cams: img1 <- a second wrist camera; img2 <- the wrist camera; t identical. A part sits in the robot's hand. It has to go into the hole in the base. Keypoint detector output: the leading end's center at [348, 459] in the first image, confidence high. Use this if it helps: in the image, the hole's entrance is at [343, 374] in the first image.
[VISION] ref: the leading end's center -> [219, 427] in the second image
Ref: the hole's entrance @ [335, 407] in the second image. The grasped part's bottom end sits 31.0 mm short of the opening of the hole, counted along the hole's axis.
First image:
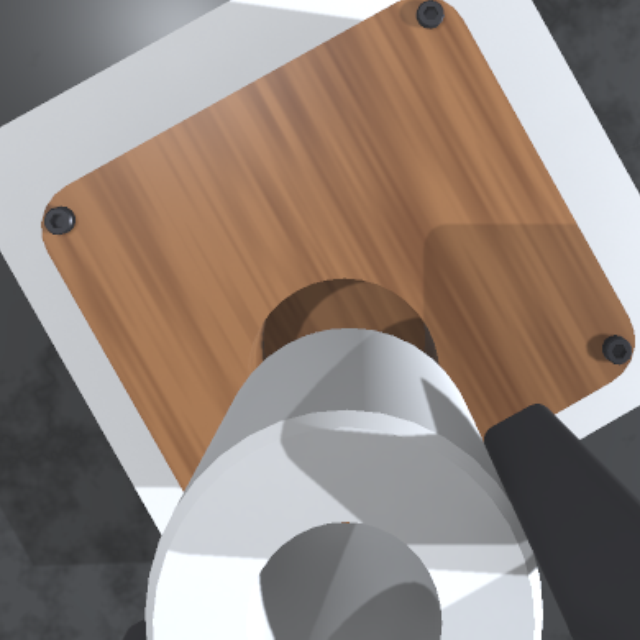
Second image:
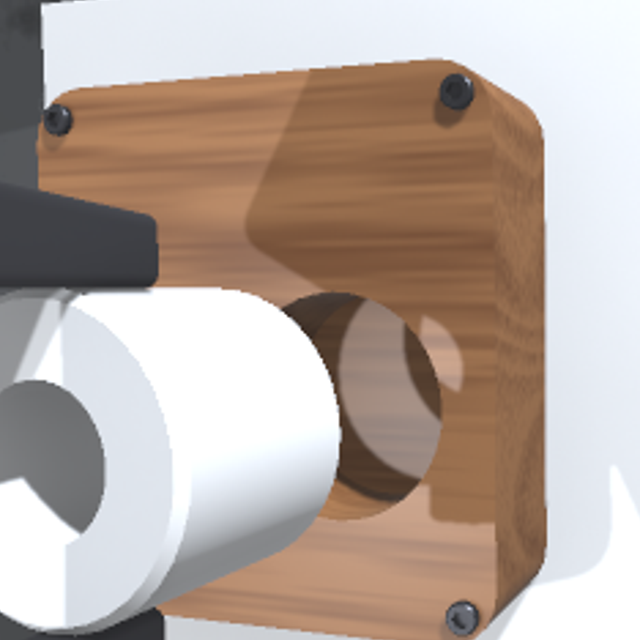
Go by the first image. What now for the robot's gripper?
Swing the part's tail end 3° away from the camera, pivoting on its leading end. Move the part 0.11 cm left and 0.06 cm away from the camera. Then slide it straight in.
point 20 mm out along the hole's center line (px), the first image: [342, 424]
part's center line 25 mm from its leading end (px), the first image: [345, 591]
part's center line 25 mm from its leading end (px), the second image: [68, 458]
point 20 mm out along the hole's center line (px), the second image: [266, 424]
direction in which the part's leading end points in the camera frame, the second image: [0.33, -0.05, 0.94]
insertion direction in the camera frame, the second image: [0.29, -0.06, 0.96]
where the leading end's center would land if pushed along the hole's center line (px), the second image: [335, 399]
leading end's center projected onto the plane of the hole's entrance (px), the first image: [349, 371]
